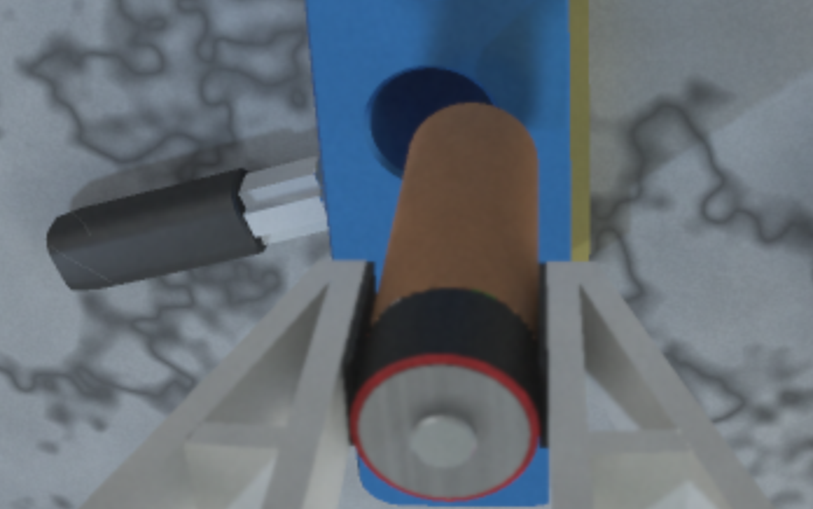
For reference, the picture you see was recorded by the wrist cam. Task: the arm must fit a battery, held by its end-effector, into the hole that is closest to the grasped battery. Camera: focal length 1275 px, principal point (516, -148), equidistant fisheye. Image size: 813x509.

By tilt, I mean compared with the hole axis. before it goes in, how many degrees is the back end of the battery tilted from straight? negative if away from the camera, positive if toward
+6°
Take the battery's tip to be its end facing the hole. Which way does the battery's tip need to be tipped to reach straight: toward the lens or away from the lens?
Toward the lens, by 6°.
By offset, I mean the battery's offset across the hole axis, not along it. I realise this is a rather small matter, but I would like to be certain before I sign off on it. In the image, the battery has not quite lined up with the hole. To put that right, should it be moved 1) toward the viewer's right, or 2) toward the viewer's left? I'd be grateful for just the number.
2
